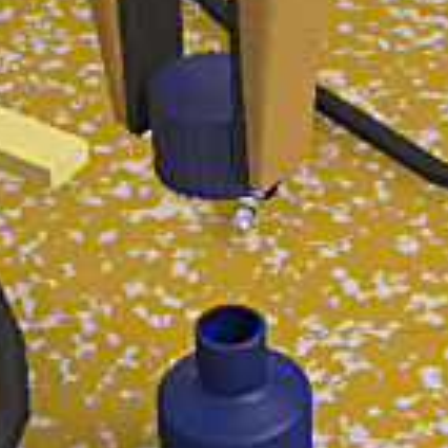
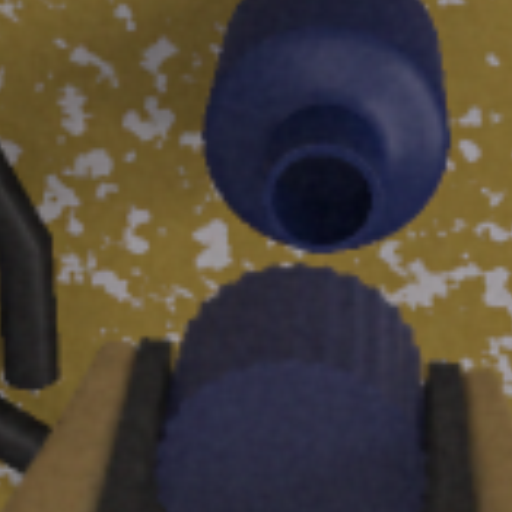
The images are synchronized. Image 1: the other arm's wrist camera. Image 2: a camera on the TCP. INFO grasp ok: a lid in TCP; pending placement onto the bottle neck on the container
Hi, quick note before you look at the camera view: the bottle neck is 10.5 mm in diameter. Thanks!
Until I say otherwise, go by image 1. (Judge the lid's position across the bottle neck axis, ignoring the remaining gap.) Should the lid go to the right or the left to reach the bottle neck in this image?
The right
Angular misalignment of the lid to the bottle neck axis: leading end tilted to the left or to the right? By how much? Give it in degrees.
0 deg
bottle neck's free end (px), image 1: (230, 325)
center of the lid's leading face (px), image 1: (216, 164)
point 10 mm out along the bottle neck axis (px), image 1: (227, 270)
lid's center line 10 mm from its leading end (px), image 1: (213, 103)
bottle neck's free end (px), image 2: (321, 200)
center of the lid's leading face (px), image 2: (299, 372)
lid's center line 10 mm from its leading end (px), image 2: (292, 453)
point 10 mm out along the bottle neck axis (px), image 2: (318, 253)
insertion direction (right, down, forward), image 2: [0.04, -0.40, 0.92]
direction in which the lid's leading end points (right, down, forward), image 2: [0.04, -0.40, 0.92]
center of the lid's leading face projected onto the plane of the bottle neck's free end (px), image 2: (312, 201)
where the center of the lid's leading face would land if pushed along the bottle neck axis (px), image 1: (225, 324)
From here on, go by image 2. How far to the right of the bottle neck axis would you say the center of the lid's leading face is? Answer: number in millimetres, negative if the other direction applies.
-0.8
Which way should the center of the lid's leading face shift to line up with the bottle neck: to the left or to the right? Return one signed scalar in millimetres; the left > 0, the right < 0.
-0.8
